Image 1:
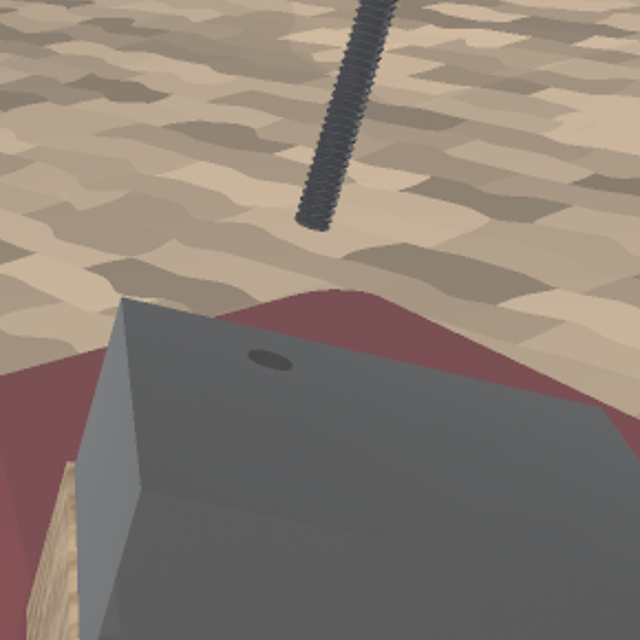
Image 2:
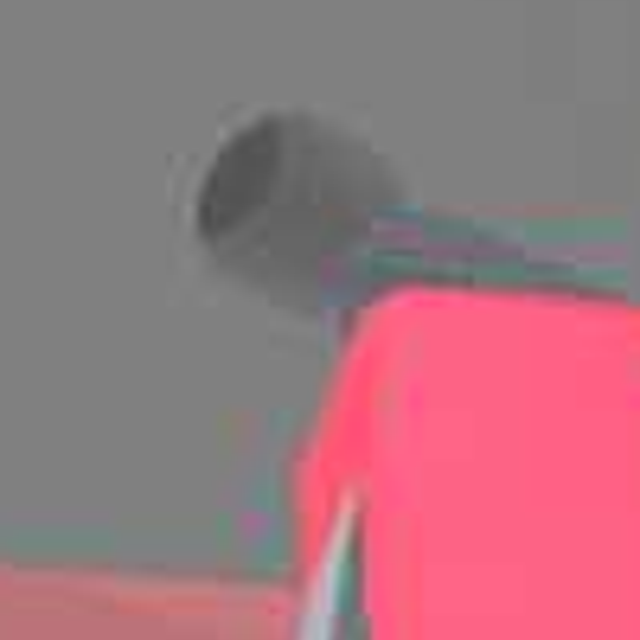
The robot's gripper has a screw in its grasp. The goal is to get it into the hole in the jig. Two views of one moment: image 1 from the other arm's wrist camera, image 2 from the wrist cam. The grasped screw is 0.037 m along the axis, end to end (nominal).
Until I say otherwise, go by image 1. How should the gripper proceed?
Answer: It's lined up and straight, so push it straight in.
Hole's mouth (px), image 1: (270, 359)
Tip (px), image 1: (311, 224)
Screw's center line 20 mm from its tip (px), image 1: (367, 39)
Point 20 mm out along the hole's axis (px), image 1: (324, 183)
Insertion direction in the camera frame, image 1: [-0.29, 0.91, 0.29]
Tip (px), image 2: (417, 295)
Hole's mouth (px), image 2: (301, 216)
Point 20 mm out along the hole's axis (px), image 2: (459, 313)
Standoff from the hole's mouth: 15 mm
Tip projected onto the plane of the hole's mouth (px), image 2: (299, 222)
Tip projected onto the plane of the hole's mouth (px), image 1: (270, 359)
